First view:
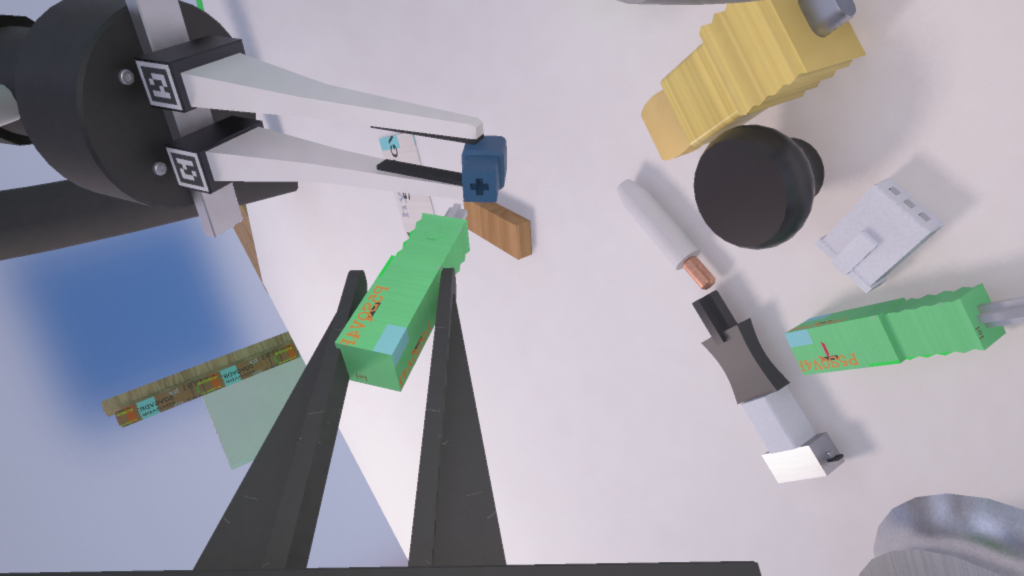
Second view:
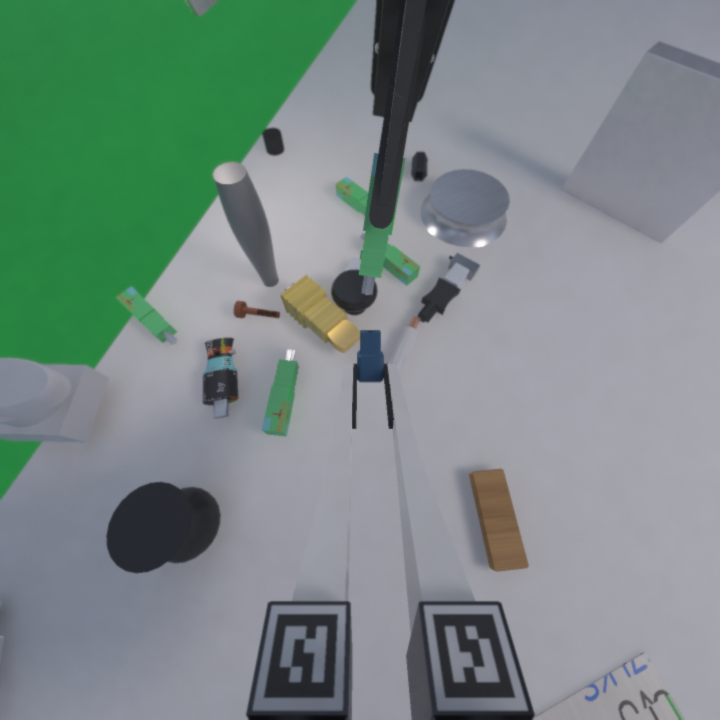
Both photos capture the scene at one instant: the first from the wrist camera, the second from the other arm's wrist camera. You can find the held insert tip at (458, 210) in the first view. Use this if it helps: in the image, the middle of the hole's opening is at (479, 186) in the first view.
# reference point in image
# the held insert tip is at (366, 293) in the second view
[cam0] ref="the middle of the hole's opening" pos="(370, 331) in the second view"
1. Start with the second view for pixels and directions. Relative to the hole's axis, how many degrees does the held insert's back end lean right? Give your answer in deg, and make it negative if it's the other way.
9

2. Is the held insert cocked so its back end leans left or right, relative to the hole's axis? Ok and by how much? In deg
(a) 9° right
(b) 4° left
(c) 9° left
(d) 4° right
a

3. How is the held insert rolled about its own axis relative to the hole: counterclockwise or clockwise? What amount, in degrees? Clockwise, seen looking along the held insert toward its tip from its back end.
1° clockwise

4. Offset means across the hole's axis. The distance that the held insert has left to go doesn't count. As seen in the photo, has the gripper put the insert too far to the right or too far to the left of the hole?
It has put it too far to the left.

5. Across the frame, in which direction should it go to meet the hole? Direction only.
right

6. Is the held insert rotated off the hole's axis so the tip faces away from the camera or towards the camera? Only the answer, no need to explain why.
Away

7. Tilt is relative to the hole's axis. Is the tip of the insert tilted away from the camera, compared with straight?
Yes
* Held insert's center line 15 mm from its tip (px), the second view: (372, 260)
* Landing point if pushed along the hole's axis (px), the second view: (366, 332)
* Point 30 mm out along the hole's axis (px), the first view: (467, 240)

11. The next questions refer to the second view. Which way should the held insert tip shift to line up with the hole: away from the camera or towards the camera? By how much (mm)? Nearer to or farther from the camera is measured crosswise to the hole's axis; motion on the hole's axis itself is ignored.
3.6 mm away

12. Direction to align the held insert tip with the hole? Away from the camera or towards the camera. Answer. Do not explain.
Away
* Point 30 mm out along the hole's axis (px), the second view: (370, 267)
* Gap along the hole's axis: 18.2 mm
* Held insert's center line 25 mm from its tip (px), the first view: (422, 272)
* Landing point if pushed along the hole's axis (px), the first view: (466, 180)

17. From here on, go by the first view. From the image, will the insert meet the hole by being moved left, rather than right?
No

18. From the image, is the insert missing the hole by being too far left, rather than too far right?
Yes
